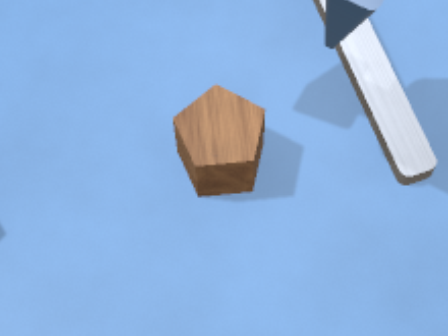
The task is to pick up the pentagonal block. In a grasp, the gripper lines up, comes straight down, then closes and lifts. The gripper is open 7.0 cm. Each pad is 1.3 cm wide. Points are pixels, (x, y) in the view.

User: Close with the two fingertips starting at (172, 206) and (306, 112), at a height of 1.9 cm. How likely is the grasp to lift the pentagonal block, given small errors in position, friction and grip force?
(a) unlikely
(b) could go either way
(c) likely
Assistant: c
